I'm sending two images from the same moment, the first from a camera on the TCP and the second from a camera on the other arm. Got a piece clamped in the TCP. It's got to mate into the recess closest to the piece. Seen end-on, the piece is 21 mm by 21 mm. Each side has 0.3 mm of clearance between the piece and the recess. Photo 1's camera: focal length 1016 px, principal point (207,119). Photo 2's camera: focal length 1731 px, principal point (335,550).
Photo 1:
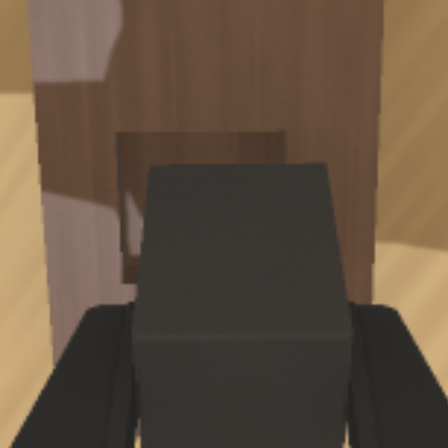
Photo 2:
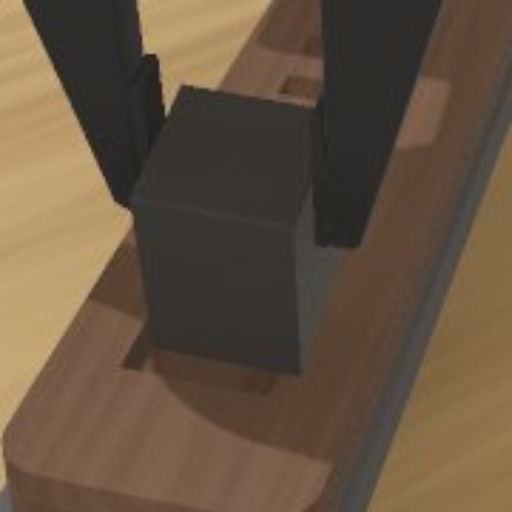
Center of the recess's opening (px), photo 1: (201,209)
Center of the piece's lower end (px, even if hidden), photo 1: (238,231)
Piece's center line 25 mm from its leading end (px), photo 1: (241,380)
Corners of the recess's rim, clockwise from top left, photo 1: (115,131), (285,130), (284,284), (122,284)
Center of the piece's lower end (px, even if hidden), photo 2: (249,306)
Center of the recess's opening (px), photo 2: (217,335)
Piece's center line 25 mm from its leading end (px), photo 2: (237,178)
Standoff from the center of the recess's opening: 6.3 mm
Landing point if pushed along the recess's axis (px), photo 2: (249,342)
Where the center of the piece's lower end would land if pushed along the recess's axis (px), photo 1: (238,211)

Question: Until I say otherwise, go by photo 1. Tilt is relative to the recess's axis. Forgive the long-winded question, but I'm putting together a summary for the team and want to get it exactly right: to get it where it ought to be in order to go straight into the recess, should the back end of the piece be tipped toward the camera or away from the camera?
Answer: Toward

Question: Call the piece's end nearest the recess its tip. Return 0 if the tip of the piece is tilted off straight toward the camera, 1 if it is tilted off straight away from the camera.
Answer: 0

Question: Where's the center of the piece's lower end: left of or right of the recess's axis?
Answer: Right

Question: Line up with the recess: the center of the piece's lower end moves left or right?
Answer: Left

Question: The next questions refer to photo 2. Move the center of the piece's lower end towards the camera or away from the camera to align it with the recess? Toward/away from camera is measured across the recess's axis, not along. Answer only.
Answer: Away

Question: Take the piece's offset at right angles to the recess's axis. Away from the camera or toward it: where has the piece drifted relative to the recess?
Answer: Toward it
